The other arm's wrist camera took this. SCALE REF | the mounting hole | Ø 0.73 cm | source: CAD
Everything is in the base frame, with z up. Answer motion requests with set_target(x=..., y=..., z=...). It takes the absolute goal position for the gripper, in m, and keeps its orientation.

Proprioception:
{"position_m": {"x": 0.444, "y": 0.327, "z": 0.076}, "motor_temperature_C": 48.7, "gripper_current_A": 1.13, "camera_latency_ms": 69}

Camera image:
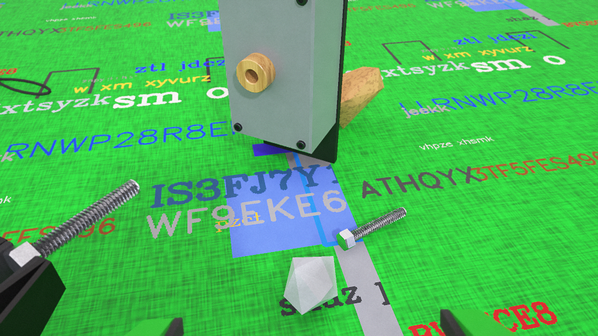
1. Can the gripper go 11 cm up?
set_target(x=0.444, y=0.327, z=0.186)
